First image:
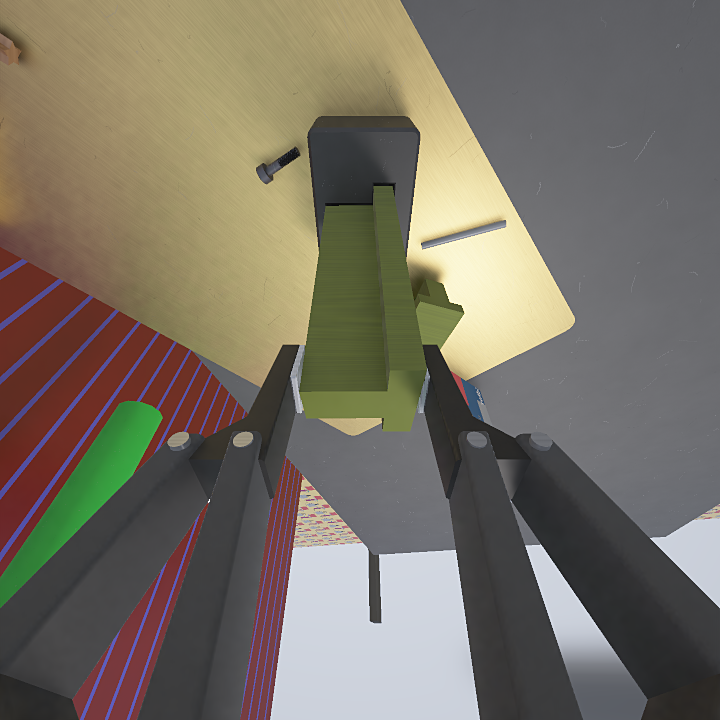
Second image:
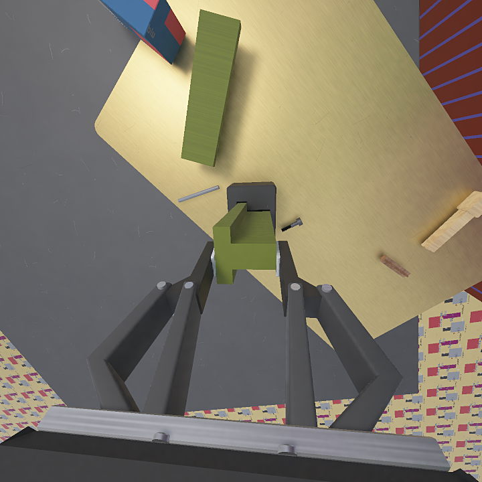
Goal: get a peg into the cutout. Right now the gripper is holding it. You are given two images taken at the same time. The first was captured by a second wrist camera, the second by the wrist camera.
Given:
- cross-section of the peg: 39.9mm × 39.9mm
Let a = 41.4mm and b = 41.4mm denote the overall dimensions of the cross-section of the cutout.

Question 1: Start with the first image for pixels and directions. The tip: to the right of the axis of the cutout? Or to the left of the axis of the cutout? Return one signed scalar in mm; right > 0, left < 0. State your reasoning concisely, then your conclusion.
Tip at [358, 220], cutout at [359, 219]
Gap along the axis ≈ 1.9 mm
Pushed straight in, it lands at [358, 218]
Its miss has a component of 1.3 px left
Scale that way ≈ 1.57 px/mm
Offset = 1.3 / 1.57 = 0.8 mm
Final answer: -0.8
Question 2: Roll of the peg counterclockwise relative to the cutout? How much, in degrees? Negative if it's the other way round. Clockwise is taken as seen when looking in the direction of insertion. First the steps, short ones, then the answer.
Across its tip, its midline runs from [326, 220] to [389, 219]
Matched to the cutout, that would run from [326, 220] to [389, 219]
So it's rolled about 0°
Final answer: 0
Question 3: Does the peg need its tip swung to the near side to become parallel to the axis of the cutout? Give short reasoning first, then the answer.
If it were straight, the peg would be seen about 21° from end-on
It's seen about 26° from end-on
Its rear end leans 26 - 21 = 5° to the far side, so its tip points to the near side
Final answer: No
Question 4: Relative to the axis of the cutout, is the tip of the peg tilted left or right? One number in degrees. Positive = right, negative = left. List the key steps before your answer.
Tip at [358, 220]
50 mm back along its center line: [358, 265]
If it were straight, that would be at [358, 257]
The difference has a component of 0.6 px right
At about 1.91 px/mm, that's 0.6 / 1.91 = 0.3 mm
Its rear end leans asin(0.3 / 50) = 0° that way
Final answer: 0
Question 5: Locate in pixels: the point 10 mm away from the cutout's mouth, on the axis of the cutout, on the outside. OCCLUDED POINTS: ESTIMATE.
[359, 226]
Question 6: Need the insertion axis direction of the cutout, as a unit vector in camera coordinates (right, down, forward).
[0.00, -0.71, 0.70]
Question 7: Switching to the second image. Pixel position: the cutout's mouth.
[253, 217]
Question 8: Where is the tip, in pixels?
[254, 218]
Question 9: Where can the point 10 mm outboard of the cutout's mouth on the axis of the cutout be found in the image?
[253, 219]
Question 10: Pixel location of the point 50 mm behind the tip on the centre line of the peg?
[252, 227]
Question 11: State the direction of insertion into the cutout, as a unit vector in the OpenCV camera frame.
[0.09, -0.37, 0.93]
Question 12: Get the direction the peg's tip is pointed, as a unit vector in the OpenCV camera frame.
[0.10, -0.29, 0.95]
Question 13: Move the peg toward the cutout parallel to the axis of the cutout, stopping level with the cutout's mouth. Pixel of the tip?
[254, 218]
